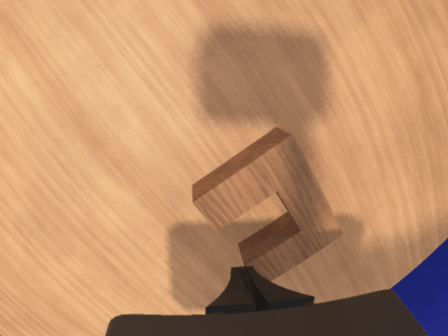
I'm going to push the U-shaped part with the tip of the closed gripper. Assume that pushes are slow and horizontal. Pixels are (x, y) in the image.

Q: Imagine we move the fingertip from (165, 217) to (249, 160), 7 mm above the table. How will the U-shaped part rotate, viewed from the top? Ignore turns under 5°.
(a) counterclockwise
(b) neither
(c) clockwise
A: c
